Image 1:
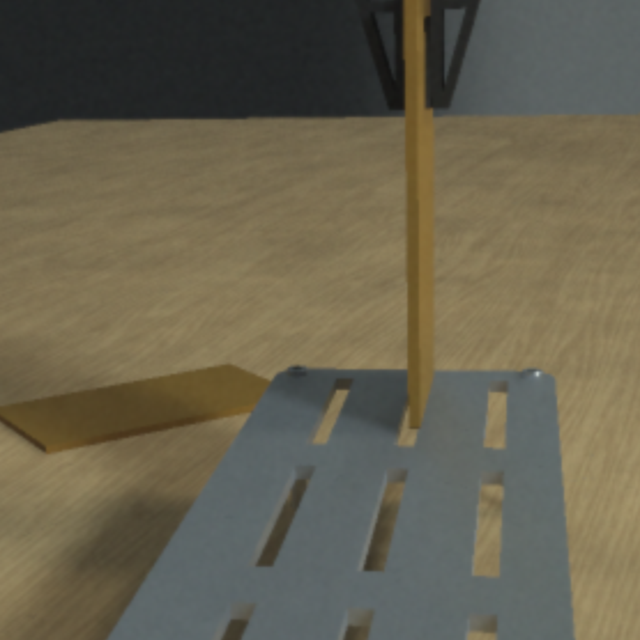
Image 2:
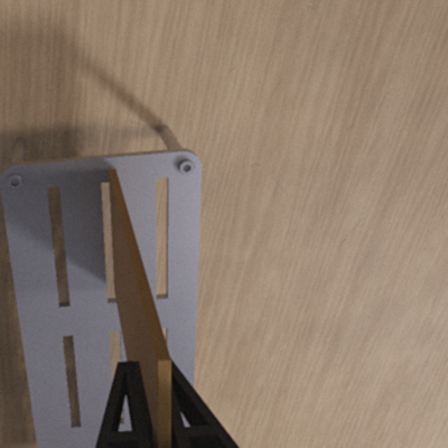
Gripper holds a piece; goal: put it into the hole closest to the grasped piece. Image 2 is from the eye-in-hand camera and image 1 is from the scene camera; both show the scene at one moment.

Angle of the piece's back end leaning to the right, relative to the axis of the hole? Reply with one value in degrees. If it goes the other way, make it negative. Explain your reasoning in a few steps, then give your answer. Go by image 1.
Tip at (422, 399)
50 mm back along its center line: (420, 183)
If it were straight, that would be at (422, 184)
The difference has a component of 1.9 px to the left
At about 4.55 px/mm, that's 1.9 / 4.55 = 0.4 mm
Its back end leans asin(0.4 / 50) = 0° that way
So: 0
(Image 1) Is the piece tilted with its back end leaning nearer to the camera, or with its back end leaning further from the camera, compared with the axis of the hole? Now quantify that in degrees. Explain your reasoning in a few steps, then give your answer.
If it were straight, the piece would be seen about 73° from end-on
It's seen about 75° from end-on
Its back end leans 75 - 73 = 2° further from the camera, so its tip points nearer to the camera
So: further, 2°
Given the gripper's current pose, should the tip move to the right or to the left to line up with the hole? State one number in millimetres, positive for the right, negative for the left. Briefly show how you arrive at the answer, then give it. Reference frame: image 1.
Tip at (422, 399), hole at (413, 410)
Gap along the axis ≈ 0.8 mm
Pushed straight in, it lands at (422, 402)
Its miss has a component of 9.4 px to the right
Scale that way ≈ 4.36 px/mm
Offset = 9.4 / 4.36 = 2.2 mm
So: -2.2
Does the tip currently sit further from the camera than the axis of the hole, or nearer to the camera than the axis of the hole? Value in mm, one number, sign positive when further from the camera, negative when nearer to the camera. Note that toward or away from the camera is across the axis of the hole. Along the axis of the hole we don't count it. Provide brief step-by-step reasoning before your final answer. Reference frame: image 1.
Image 1: tip at (422, 399), hole at (413, 410)
Image 2: tip at (115, 232), hole at (110, 246)
Let g be the gap along the axis, d the offset away from image 1's camera, and s the offset to the right in image 1
s ≈ 2.1 mm
In image 1 it looks 2.5 mm out along the axis: 0.96 g + 0.29 d = 2.5
In image 2 it looks -4.4 mm out along the axis: 0.54 g - 0.84 d + 0.05 s = -4.4
Solving: g = 0.8 mm, d = 5.9 mm
So: 5.9
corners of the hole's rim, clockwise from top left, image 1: (412, 379), (430, 379), (414, 445), (393, 445)
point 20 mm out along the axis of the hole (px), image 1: (412, 325)
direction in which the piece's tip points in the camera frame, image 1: [0.05, 0.96, 0.28]
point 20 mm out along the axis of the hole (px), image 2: (117, 278)
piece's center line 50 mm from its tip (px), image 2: (134, 322)
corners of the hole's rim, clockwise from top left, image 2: (101, 182), (113, 181), (119, 302), (107, 303)
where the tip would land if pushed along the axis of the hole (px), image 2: (114, 231)
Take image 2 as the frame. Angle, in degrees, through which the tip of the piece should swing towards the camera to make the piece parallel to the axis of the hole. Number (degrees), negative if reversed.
2
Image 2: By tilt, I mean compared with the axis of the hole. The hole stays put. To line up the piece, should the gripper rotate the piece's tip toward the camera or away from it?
Rotate the tip 2° toward the camera.
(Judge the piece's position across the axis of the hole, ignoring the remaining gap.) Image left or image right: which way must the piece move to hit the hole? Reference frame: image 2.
Image left
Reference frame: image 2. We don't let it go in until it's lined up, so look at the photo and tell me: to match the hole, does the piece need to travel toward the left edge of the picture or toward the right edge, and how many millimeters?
Toward the left edge, 2.6 mm
